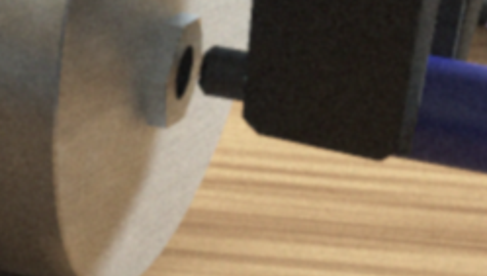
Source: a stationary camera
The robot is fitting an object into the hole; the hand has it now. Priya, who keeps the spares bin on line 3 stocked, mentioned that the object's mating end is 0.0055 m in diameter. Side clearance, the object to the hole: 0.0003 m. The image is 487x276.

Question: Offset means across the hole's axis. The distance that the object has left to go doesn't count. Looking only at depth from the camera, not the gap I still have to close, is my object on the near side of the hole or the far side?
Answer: It's on the far side.

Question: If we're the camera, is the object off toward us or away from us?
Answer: away from us

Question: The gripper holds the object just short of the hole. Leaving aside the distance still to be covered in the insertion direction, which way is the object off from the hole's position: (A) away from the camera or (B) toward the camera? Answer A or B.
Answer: A

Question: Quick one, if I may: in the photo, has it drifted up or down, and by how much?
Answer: Up, 0.8 mm

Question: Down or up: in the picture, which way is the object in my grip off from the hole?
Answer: up

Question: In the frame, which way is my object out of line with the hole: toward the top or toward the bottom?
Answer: top

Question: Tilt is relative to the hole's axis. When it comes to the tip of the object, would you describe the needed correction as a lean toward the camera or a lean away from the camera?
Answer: Away

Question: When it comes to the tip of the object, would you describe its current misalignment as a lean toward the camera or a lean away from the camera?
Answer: Toward

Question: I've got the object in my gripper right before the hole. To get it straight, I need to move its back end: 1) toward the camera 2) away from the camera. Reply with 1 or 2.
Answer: 1

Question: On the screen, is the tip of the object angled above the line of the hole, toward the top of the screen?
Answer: No
